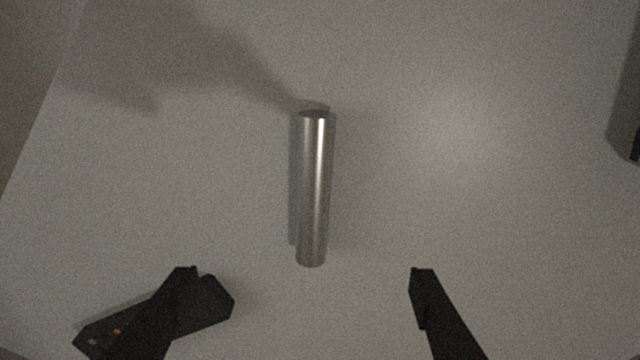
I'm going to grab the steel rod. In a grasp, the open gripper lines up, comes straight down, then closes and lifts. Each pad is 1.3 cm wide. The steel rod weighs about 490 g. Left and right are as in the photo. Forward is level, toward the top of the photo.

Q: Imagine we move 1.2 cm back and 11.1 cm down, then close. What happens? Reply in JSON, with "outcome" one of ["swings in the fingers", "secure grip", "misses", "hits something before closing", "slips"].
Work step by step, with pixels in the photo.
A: Open fingertips: (256, 183) and (372, 183)
Their height above the table: 2.2 cm
Way in: clear.
The fingers overlap it by 0.4 cm from their tips.
They meet a corner or a slope.
That's too steep for friction to hold.
Answer: {"outcome": "slips"}
